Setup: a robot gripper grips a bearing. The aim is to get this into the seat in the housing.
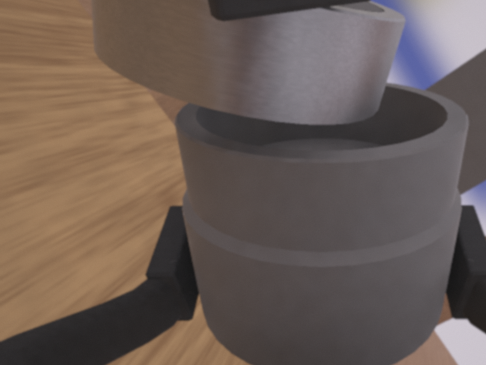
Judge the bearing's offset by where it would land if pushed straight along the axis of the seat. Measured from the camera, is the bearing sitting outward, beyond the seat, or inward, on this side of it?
Inward
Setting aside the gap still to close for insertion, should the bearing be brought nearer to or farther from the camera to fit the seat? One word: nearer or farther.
farther
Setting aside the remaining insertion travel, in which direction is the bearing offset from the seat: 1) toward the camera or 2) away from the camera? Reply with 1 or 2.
1
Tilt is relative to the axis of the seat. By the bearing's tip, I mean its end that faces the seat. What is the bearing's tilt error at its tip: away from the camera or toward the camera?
The tip is off by 3° away from the camera.
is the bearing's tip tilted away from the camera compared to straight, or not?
yes
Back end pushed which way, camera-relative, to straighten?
Away from the camera.
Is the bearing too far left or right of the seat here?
left
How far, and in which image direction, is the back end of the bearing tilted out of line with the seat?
13° to the right
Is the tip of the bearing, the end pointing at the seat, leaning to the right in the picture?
No
